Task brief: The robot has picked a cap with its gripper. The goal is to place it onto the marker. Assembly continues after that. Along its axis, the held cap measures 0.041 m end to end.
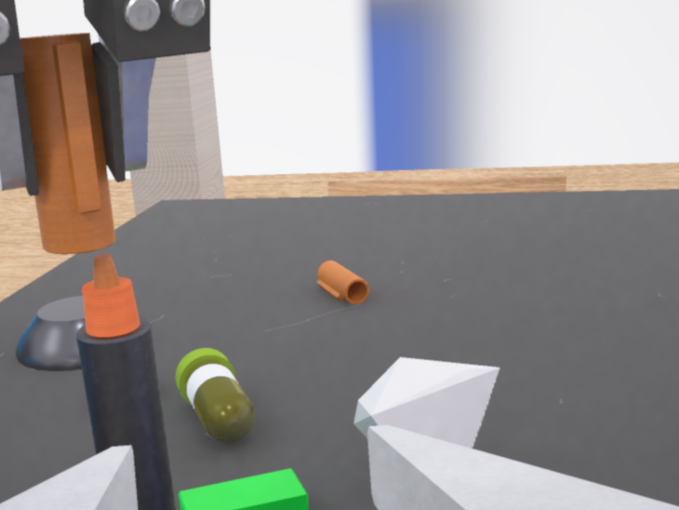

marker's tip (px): (102, 255)
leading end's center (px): (79, 244)
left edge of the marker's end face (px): (94, 257)
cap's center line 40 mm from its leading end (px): (51, 40)
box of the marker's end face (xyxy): [94, 253, 110, 258]
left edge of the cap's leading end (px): (42, 248)
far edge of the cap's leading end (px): (78, 236)
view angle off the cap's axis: 76.0°
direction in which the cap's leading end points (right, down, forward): [0.07, 0.94, 0.34]
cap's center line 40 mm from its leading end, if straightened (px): (46, 40)
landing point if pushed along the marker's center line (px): (81, 258)
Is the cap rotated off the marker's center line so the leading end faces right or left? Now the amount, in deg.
left, 1.2°
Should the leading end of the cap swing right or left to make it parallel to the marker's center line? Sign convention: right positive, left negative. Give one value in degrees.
1.2
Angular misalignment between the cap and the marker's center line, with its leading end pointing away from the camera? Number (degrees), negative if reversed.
-0.2
